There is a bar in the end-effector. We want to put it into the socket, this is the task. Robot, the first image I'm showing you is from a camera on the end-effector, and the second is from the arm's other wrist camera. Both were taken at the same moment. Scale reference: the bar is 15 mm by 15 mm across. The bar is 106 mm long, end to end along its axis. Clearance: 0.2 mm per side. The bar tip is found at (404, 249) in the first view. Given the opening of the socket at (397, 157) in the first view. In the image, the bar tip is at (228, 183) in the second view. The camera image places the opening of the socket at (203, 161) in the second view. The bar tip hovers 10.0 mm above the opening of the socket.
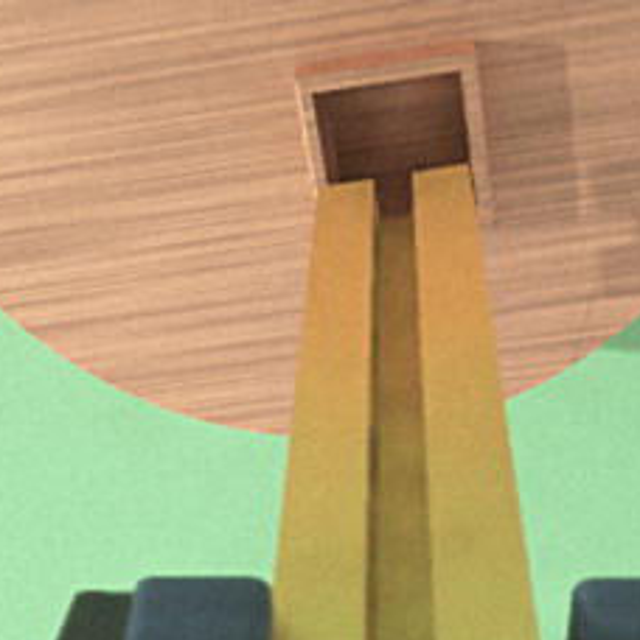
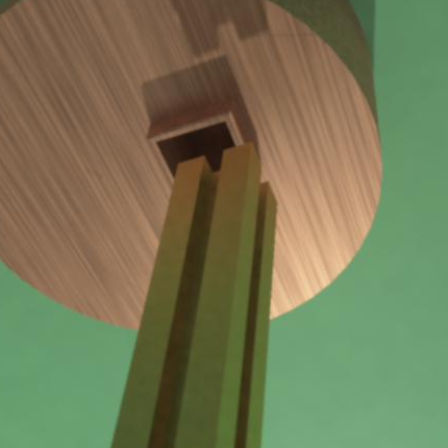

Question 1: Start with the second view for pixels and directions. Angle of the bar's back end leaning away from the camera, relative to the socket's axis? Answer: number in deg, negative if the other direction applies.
0
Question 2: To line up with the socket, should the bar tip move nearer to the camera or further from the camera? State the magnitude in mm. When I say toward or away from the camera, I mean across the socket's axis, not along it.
2.8 mm further
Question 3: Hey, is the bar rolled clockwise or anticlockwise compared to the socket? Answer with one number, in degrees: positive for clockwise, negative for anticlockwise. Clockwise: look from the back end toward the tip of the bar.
-1
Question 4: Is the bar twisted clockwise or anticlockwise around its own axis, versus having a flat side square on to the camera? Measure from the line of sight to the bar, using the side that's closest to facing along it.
Anticlockwise
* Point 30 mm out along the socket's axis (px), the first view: (399, 257)
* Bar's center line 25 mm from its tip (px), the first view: (407, 347)
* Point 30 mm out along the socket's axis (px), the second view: (184, 256)
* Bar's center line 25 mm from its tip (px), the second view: (215, 269)
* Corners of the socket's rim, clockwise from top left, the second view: (155, 142), (225, 120), (250, 180), (183, 198)
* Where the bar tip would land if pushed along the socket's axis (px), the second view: (232, 154)
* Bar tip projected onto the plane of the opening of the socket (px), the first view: (403, 217)
